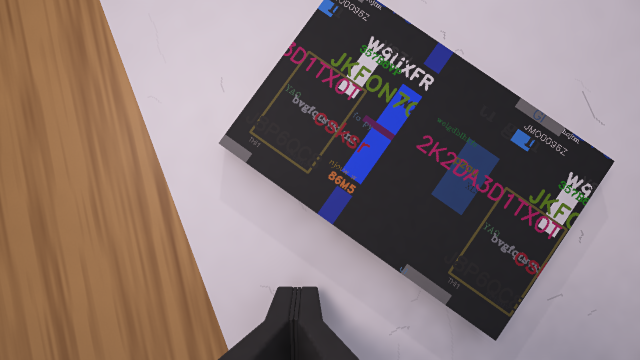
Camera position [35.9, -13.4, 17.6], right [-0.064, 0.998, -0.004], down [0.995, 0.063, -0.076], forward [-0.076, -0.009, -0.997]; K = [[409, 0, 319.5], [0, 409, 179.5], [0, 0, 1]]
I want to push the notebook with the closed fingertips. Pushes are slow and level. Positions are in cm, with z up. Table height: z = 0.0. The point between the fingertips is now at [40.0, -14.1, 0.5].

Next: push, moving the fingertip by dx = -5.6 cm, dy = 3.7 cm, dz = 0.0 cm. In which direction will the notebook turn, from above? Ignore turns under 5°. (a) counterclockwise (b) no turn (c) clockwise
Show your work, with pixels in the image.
The push goes from [297, 309] to [395, 178].
In the image, it goes mostly up.
The center of mass is at [412, 154].
The push's line passes through the center of mass.
Pushing up, through the center of mass, slides it with almost no turn.
Answer: b
